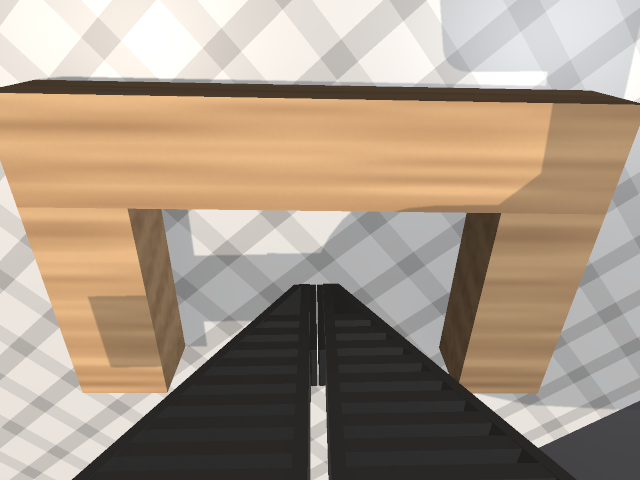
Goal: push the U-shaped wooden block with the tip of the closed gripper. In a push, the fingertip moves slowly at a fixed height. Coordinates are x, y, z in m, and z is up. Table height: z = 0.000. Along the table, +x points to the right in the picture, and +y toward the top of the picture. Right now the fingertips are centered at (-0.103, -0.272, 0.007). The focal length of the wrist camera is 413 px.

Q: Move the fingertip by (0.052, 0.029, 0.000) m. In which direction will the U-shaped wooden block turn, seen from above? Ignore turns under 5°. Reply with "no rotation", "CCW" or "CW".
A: CCW

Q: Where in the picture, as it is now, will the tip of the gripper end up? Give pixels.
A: (567, 182)

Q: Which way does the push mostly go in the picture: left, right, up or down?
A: right
